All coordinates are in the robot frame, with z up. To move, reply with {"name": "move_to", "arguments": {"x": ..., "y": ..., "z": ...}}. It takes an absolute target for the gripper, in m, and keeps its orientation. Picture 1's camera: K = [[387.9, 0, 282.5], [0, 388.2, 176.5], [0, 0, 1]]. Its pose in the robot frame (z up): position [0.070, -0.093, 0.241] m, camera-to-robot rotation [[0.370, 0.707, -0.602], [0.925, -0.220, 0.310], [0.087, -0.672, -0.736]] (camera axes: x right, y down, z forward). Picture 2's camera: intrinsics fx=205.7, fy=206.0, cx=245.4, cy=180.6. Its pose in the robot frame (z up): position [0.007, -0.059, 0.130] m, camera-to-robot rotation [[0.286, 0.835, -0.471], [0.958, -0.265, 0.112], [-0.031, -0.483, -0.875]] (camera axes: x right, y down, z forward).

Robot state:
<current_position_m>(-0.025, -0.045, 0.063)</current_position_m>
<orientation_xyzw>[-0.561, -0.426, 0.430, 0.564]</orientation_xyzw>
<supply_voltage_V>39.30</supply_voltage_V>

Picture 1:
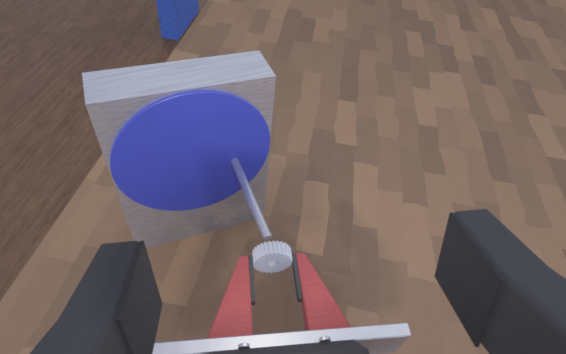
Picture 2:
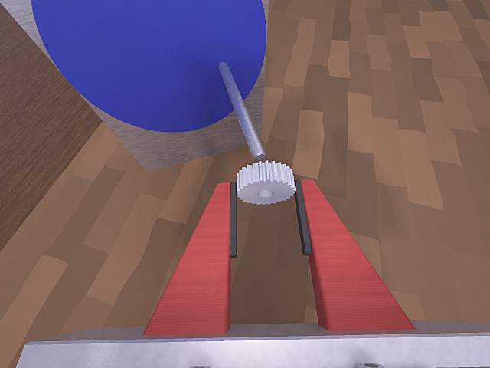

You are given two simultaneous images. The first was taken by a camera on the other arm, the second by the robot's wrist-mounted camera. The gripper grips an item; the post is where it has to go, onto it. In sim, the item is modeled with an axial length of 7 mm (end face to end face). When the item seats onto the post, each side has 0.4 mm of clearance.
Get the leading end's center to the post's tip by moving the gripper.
{"name": "move_to", "arguments": {"x": -0.032, "y": -0.044, "z": 0.065}}
